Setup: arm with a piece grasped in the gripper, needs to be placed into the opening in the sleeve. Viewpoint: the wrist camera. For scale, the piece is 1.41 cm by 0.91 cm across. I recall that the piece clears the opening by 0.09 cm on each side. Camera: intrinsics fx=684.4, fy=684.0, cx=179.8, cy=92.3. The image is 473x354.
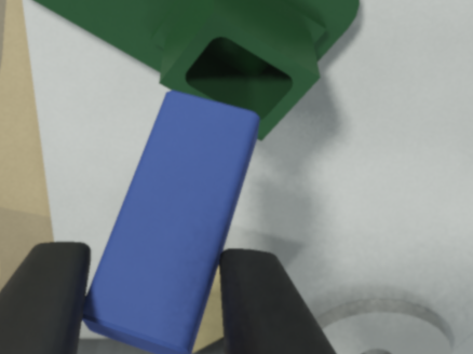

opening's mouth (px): (238, 80)
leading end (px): (212, 114)
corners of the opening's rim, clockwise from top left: (217, 31), (298, 80), (258, 125), (179, 80)
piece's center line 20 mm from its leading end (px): (169, 239)
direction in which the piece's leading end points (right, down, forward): [0.31, -0.82, 0.47]
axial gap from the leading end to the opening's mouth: 11.3 mm
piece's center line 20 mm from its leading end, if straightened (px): (210, 208)
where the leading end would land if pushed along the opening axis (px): (213, 73)

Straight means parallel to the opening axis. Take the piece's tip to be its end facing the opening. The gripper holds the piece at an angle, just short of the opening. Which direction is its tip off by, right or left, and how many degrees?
Right, 17 degrees

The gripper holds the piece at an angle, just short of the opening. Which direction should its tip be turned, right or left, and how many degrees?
Left, 17 degrees

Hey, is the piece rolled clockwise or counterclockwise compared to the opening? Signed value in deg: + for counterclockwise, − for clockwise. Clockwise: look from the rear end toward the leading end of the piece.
30

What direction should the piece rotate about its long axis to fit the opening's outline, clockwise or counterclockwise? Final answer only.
clockwise

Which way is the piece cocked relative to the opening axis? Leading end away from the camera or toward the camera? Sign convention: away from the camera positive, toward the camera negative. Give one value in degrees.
-26

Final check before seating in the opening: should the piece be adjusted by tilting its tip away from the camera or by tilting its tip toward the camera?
It should be adjusted by tilting its tip 26° away from the camera.

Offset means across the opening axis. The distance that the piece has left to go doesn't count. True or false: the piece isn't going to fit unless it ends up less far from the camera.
False

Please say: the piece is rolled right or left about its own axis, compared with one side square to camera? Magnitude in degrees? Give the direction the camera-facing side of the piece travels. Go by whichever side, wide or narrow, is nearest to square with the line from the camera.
9 deg left
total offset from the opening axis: 4.2 mm
